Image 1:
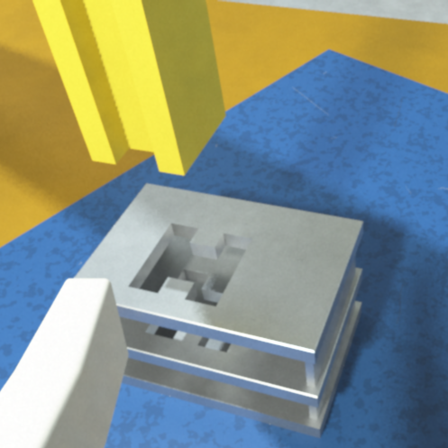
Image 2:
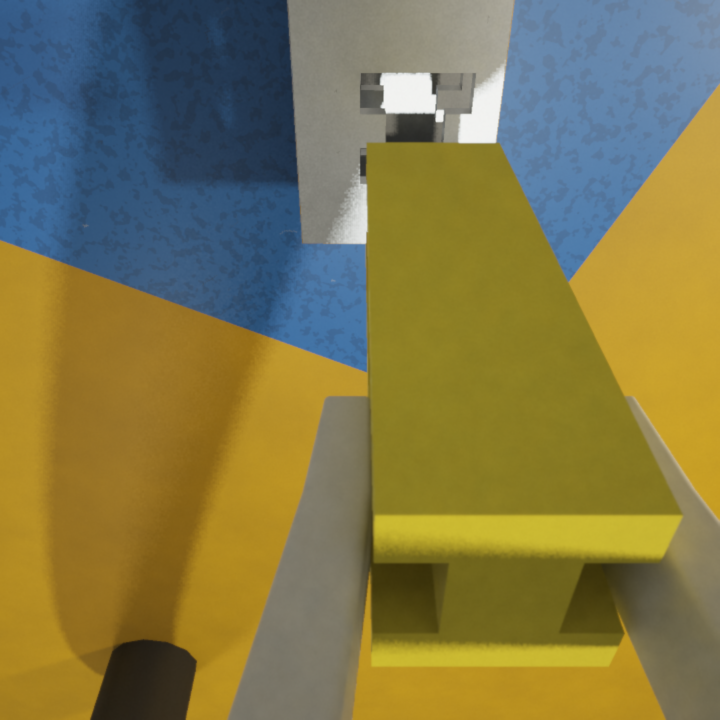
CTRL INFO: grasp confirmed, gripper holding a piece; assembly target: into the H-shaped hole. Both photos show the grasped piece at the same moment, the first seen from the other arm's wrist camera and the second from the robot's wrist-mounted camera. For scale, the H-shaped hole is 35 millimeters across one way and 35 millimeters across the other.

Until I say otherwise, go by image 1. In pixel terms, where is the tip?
(161, 137)
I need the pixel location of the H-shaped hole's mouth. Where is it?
(191, 261)
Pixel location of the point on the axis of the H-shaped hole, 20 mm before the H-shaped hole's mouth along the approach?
(181, 222)
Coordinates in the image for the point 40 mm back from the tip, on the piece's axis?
(128, 13)
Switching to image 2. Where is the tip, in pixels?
(428, 204)
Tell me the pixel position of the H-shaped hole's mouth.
(415, 131)
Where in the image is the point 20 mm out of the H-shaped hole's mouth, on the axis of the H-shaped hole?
(418, 154)
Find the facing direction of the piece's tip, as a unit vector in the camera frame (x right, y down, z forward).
[0.00, -0.62, 0.79]
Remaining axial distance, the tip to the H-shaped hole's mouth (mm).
56.2 mm
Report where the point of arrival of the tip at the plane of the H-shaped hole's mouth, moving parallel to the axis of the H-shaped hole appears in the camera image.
(415, 130)
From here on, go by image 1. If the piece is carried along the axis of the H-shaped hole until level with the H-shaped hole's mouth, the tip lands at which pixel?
(192, 262)
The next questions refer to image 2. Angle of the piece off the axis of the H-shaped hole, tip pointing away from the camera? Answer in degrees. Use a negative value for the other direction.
-0.5
